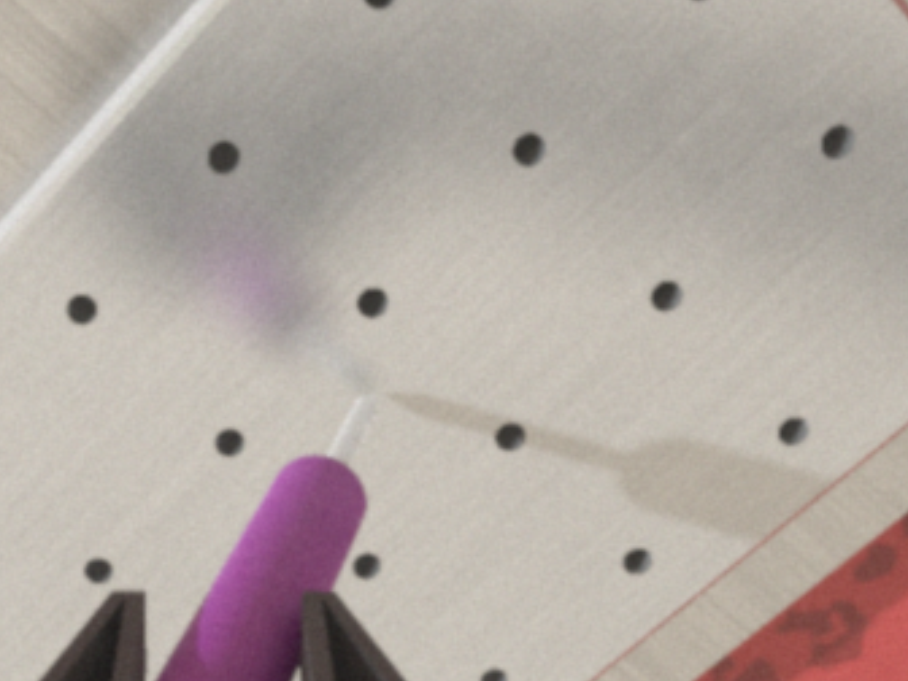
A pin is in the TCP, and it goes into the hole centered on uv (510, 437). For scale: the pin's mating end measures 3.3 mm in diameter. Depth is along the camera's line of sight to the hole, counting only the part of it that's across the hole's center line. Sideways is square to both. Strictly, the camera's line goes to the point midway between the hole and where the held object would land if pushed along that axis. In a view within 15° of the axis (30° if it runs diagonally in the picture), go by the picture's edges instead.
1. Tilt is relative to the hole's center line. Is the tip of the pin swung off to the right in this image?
Yes.
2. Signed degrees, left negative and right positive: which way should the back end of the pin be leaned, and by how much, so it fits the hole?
+14°
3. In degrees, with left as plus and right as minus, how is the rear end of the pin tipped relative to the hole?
+14°
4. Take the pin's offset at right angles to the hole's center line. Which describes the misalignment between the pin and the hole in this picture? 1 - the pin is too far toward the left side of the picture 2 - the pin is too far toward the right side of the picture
1
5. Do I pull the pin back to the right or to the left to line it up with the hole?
right
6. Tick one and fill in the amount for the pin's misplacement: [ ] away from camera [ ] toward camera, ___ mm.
Toward camera, 14.0 mm
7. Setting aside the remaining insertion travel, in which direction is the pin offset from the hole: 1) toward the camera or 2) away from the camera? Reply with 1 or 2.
1
